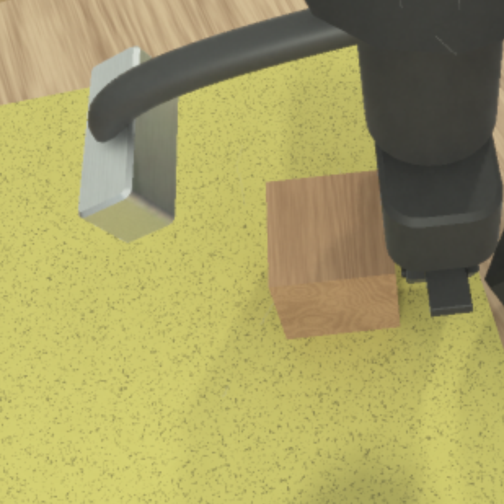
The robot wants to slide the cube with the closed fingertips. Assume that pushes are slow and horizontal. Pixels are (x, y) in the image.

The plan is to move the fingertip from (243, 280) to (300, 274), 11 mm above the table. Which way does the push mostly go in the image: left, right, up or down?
right

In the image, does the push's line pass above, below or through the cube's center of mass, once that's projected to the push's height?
Through it

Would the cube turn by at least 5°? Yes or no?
No
